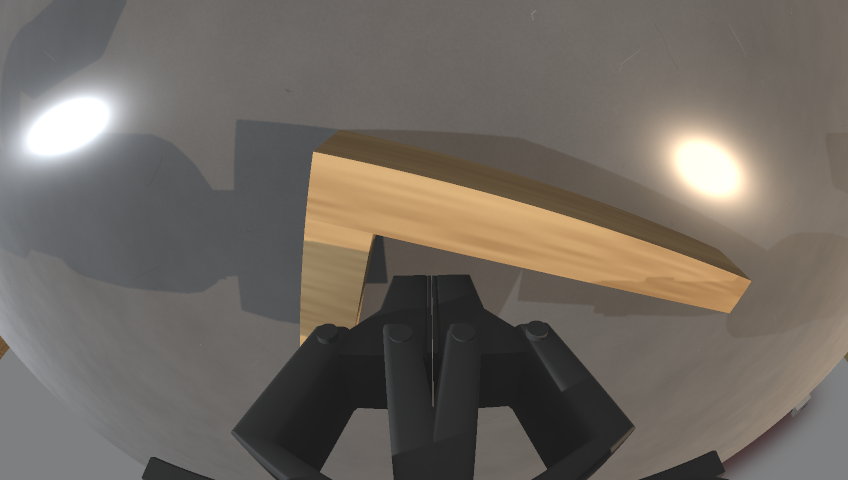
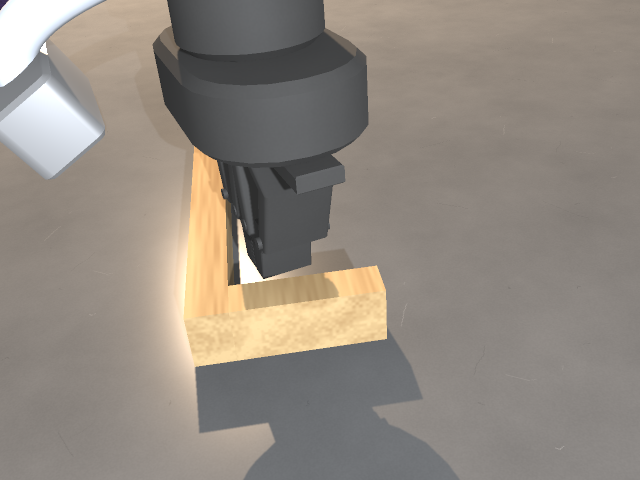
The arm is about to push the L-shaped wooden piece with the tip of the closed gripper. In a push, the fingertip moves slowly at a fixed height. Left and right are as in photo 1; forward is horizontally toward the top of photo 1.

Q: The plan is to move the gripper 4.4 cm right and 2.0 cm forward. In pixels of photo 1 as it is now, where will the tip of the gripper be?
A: (599, 243)

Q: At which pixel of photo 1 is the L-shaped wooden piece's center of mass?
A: (525, 253)

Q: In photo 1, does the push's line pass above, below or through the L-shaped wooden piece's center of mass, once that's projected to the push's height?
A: Through it

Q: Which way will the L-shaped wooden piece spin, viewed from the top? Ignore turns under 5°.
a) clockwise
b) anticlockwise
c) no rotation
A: c
